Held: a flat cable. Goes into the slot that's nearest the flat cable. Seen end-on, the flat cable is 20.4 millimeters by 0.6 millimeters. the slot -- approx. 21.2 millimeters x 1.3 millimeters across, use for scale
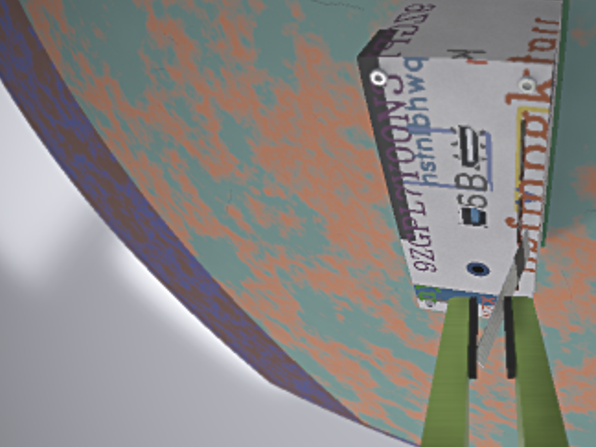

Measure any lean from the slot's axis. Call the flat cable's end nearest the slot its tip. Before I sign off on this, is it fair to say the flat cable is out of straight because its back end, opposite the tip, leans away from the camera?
Yes

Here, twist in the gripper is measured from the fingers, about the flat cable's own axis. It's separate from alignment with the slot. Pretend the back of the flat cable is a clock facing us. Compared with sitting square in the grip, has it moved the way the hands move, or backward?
It has moved backward, 7°.

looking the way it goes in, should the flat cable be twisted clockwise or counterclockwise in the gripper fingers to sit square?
clockwise

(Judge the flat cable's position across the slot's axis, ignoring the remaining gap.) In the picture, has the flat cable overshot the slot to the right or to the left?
It has overshot to the right.

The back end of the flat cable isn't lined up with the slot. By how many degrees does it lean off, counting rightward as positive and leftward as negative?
-12°

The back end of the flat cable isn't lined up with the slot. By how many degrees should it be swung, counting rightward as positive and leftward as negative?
+12°
